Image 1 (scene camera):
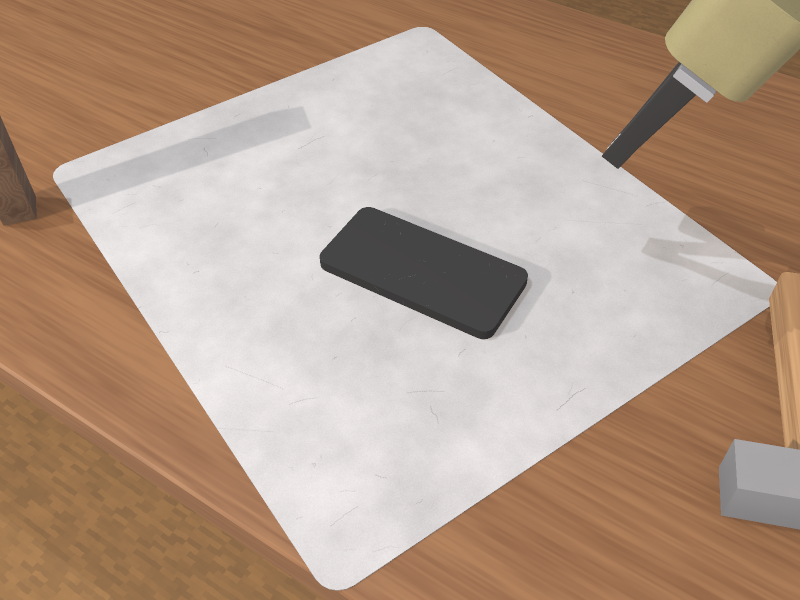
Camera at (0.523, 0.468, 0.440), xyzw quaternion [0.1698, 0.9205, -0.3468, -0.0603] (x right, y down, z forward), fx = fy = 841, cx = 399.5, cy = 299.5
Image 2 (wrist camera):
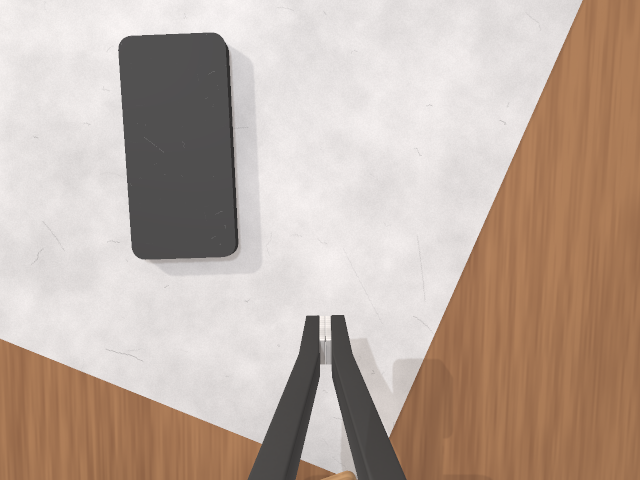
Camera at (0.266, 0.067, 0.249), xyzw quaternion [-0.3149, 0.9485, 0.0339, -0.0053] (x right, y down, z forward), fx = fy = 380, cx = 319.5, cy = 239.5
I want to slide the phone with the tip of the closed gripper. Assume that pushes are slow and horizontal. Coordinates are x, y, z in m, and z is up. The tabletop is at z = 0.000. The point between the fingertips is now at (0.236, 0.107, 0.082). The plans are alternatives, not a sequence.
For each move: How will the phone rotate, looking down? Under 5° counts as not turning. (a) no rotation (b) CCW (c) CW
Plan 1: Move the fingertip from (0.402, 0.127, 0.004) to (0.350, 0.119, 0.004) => b
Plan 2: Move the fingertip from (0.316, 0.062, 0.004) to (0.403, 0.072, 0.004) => b
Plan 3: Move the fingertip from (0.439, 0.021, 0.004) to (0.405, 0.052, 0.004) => a
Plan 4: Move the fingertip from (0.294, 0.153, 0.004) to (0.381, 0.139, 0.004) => c
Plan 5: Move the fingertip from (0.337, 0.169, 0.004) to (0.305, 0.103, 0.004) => b
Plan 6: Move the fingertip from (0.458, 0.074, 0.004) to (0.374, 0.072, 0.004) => c
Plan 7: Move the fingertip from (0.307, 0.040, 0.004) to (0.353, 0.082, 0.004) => a
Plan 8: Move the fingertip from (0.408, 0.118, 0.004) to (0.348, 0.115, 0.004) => b
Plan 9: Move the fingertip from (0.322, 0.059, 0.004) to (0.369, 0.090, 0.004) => a
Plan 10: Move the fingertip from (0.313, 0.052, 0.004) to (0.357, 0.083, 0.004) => a
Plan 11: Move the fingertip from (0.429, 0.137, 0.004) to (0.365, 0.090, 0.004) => a
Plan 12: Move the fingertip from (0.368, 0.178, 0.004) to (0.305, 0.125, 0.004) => b
